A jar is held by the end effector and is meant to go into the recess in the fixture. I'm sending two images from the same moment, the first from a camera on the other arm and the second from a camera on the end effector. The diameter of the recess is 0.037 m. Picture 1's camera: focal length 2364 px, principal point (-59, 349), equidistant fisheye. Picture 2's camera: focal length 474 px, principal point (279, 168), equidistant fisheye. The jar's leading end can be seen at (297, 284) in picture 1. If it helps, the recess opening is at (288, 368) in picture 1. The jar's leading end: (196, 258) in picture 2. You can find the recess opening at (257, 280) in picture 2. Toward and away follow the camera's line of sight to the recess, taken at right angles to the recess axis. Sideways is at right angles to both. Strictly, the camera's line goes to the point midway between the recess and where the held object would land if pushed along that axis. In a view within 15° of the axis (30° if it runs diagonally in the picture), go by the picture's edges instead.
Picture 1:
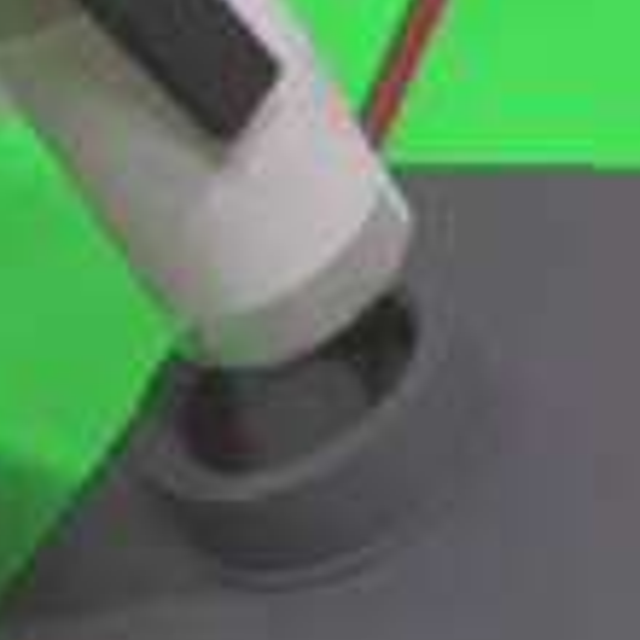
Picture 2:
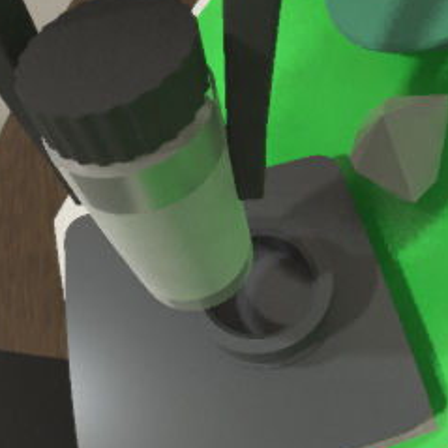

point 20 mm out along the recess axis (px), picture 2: (248, 255)
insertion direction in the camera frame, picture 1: [0.52, 0.70, 0.49]
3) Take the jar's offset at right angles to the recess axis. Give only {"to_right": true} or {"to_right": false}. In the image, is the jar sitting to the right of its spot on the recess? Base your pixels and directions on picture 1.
{"to_right": true}
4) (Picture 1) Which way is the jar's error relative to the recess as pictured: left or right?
Right
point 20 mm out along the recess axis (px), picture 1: (224, 265)
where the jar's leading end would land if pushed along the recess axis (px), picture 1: (362, 392)
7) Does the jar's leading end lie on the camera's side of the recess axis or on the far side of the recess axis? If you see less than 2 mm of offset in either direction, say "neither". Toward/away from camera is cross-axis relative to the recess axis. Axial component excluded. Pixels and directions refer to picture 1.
camera's side
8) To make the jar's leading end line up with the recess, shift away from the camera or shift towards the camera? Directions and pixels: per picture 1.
away
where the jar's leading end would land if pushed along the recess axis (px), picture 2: (211, 283)
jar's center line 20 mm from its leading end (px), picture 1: (224, 170)
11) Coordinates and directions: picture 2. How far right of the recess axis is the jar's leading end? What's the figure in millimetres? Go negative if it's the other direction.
-14.6
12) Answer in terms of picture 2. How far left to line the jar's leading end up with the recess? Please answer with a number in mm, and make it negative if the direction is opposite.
-14.6
